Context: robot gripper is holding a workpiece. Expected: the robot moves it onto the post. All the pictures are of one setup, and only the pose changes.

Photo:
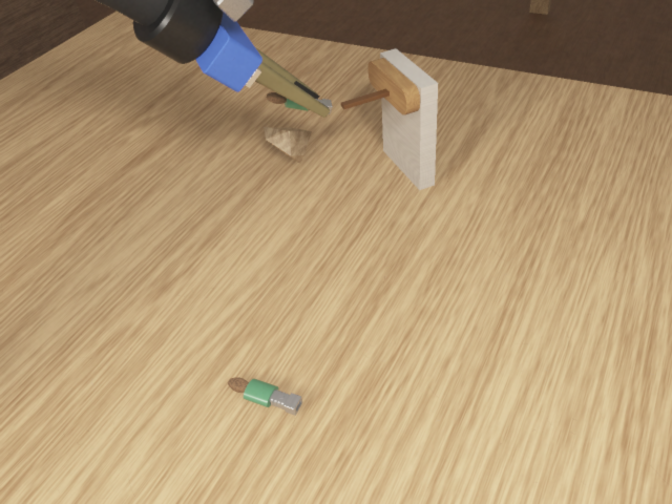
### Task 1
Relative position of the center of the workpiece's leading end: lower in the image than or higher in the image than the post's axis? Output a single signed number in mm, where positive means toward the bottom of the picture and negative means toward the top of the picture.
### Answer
-2

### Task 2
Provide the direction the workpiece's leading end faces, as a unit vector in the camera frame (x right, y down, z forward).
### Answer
[0.96, 0.10, 0.27]

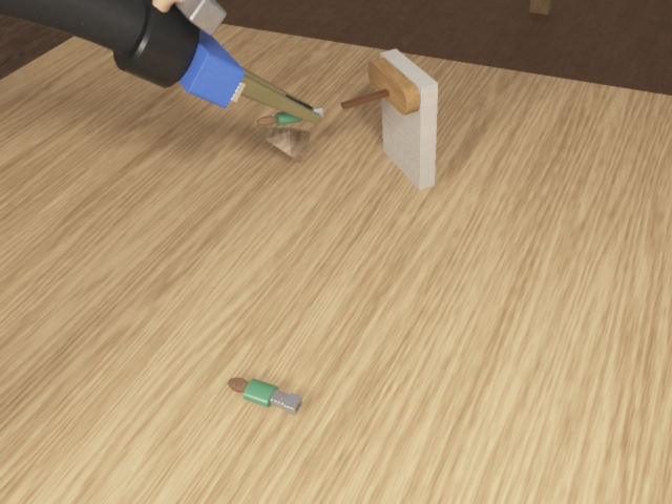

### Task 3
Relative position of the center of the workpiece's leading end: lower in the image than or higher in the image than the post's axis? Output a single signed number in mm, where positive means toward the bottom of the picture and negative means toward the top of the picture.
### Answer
0

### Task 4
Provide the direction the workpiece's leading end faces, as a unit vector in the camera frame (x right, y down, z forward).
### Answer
[0.94, -0.20, 0.26]

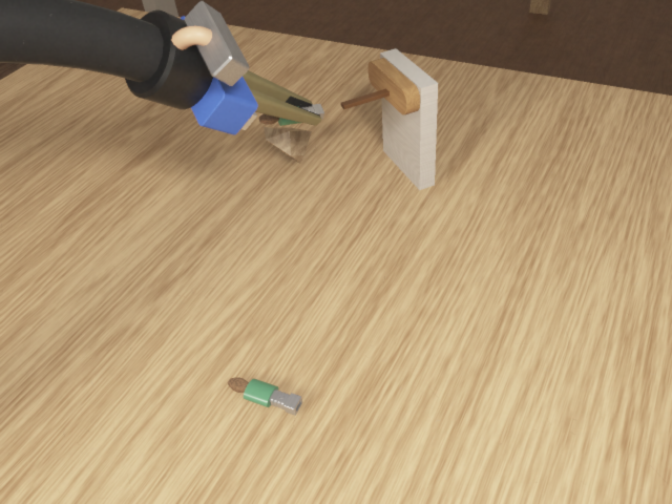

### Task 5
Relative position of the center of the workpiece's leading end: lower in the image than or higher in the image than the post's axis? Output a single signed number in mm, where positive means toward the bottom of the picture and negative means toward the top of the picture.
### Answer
-1

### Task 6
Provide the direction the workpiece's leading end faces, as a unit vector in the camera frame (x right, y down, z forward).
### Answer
[0.92, -0.20, 0.35]

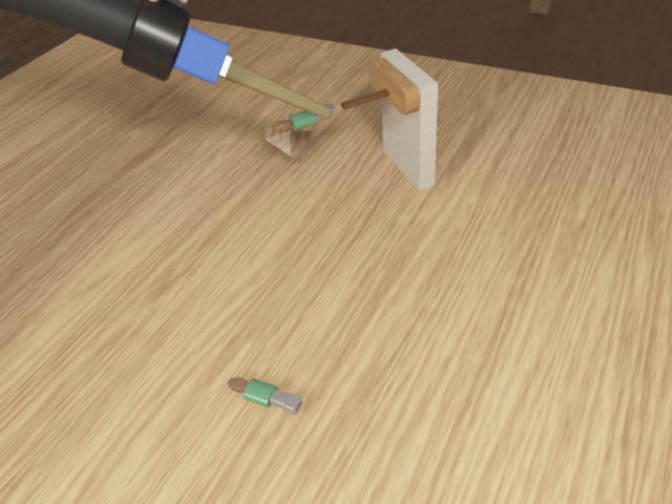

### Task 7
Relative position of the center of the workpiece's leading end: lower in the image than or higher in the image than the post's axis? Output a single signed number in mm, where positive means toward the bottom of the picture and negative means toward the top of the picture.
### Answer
1

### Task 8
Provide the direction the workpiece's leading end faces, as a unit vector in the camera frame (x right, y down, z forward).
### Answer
[0.91, -0.33, 0.24]

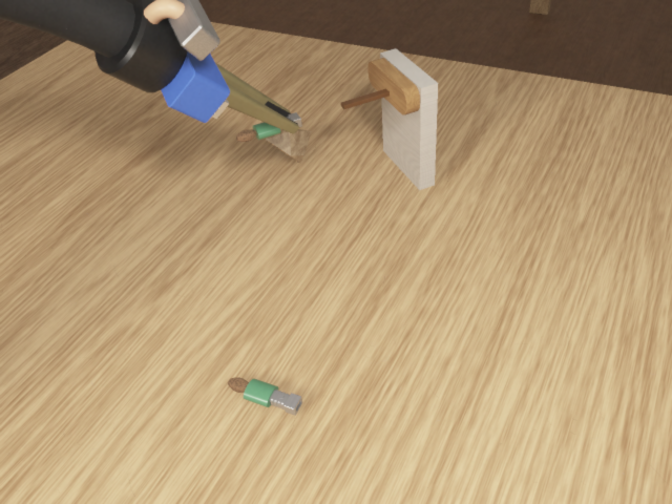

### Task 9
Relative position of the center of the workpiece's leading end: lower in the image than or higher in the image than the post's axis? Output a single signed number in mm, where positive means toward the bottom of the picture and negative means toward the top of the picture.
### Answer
0

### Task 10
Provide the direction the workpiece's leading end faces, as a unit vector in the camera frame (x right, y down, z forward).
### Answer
[0.91, -0.34, 0.24]

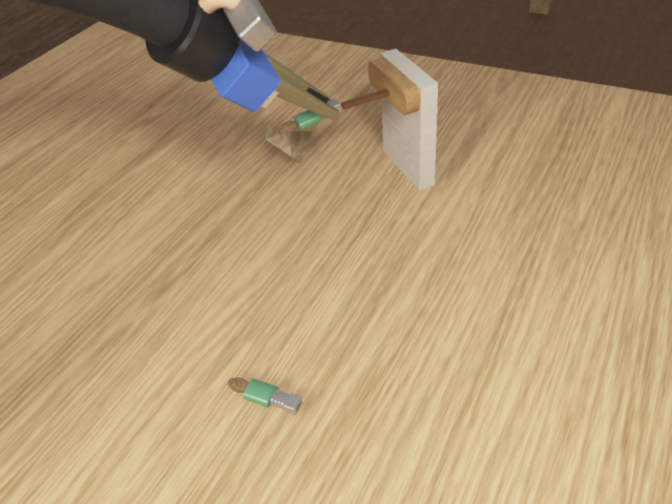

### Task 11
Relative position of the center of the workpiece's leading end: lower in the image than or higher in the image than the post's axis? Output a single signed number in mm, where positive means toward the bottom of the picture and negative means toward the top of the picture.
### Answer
-2

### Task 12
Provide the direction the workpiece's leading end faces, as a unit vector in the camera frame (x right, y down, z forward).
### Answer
[0.89, -0.43, 0.14]

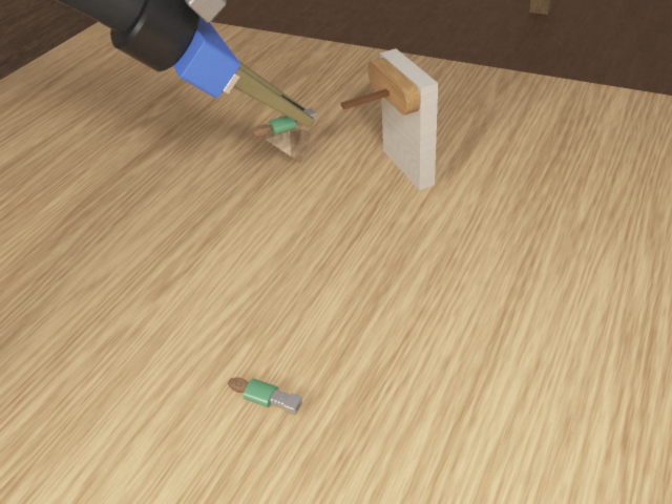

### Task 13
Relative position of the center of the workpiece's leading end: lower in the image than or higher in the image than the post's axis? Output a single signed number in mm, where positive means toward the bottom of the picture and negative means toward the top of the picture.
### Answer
0

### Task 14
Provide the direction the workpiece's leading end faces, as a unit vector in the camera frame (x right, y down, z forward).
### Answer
[0.91, -0.33, 0.24]

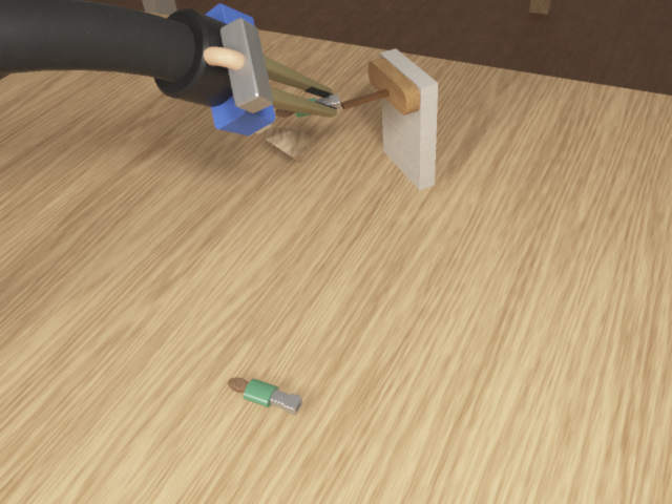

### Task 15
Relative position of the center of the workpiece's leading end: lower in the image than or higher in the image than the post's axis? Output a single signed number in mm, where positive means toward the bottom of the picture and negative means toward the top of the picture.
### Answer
-6

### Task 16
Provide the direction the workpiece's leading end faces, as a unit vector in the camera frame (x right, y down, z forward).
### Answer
[0.97, -0.21, 0.12]
